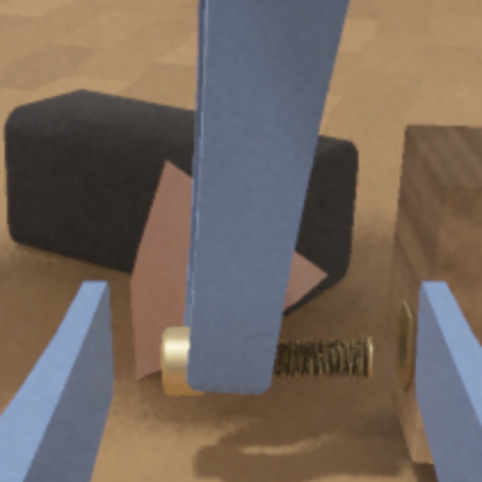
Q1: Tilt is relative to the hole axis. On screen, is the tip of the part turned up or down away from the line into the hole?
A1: up

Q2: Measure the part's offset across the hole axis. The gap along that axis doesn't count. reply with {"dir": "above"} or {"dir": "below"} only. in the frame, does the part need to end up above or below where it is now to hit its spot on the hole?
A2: {"dir": "above"}

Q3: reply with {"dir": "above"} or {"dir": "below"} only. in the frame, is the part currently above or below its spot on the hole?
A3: {"dir": "below"}

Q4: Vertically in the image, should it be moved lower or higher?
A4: Higher

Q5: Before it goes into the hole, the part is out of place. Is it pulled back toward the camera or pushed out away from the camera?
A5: Pulled back

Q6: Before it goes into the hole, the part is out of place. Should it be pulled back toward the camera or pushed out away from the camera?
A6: Pushed out
